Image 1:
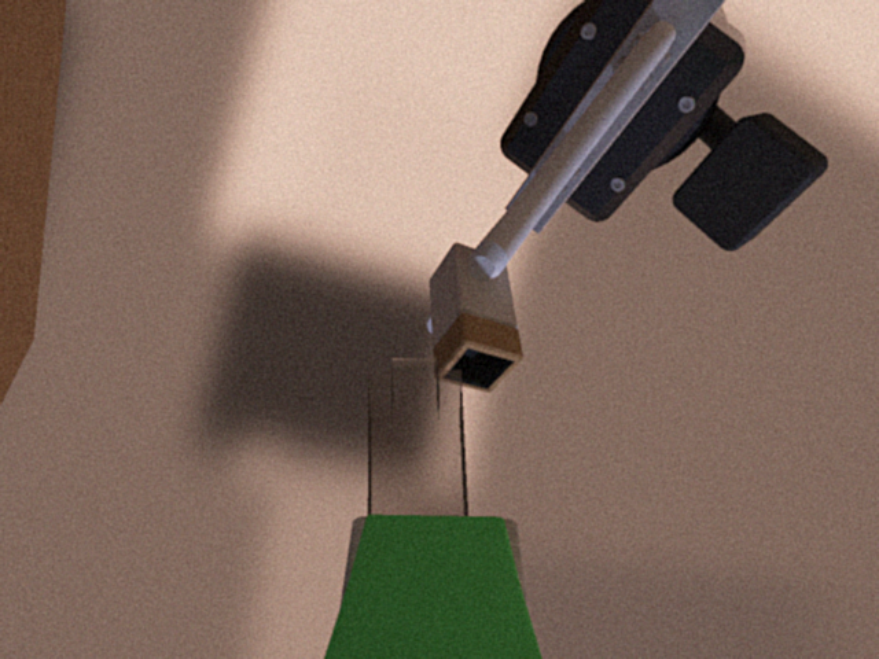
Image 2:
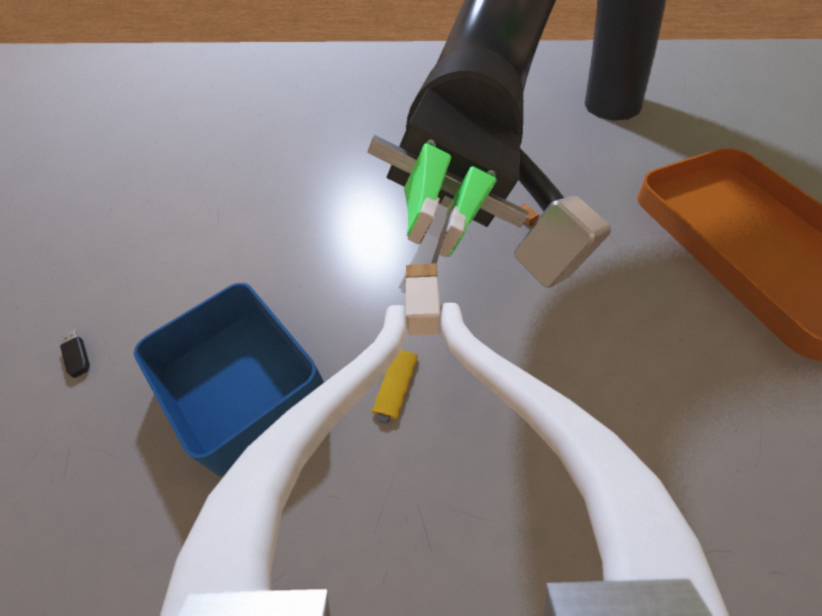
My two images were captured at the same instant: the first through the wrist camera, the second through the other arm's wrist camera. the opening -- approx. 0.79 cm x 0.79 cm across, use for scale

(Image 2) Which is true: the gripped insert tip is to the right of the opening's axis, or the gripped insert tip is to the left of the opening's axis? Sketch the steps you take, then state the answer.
Tip at (411, 290), opening at (421, 274)
Gap along the axis ≈ 1.1 mm
Pushed straight in, it lands at (411, 292)
Its miss has a component of 10.3 px left
Scale that way ≈ 2.68 px/mm
Offset = 10.3 / 2.68 = 3.8 mm
Final answer: Left
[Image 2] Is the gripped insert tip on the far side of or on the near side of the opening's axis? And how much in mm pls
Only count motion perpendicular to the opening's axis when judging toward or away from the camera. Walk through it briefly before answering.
Image 2: tip at (411, 290), opening at (421, 274)
Image 1: tip at (414, 375), opening at (478, 369)
Let g be the gap along the axis, d the offset away from image 2's camera, and s the offset to the right in image 2
s ≈ -3.8 mm
In image 2 it looks -5.9 mm out along the axis: 0.72 g - 0.7 d - 0.01 s = -5.9
In image 1 it looks -10.3 mm across the axis (right is positive): -0.85 d + 0.53 s = -10.3
Solving: g = 1.2 mm, d = 9.7 mm
Final answer: 9.7 mm to the far side
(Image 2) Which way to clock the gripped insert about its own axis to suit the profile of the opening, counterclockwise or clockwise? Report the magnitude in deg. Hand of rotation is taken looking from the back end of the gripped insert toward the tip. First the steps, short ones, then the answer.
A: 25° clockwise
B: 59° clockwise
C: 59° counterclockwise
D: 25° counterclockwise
Across its tip, its midline runs from (403, 286) to (420, 294)
Matched to the opening, that would run from (403, 288) to (420, 291)
So it's rolled about 25° counterclockwise
Final answer: A
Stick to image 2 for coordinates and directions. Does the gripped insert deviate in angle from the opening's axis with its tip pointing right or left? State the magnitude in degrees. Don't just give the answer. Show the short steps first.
Tip at (411, 290)
50 mm back along its center line: (439, 220)
If it were straight, that would be at (410, 208)
The difference has a component of 28.8 px right
At about 2.19 px/mm, that's 28.8 / 2.19 = 13.2 mm
Its back end leans asin(13.2 / 50) = 15° that way, so its tip points left
Final answer: 15° left
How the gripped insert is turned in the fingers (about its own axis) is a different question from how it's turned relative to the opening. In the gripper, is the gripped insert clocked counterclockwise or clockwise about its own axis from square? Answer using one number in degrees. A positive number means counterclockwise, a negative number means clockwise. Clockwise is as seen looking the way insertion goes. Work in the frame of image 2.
0
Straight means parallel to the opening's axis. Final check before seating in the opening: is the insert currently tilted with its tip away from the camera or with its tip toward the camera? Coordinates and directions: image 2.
It is tilted with its tip 7° toward the camera.
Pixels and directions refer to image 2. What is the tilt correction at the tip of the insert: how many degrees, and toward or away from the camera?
7° away from the camera
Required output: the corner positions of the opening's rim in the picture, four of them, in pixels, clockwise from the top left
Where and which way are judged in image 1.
(468, 350), (511, 362), (487, 387), (445, 377)
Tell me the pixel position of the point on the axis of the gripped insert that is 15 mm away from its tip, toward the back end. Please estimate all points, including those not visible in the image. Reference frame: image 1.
(416, 440)
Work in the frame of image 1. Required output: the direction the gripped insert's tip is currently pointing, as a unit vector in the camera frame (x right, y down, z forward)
[-0.04, -0.54, 0.84]
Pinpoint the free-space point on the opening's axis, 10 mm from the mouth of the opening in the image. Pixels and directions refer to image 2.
(421, 255)
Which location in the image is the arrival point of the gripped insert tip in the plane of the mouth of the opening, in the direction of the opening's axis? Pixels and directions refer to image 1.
(414, 369)
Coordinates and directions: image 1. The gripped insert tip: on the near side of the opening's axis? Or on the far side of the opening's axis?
Near side
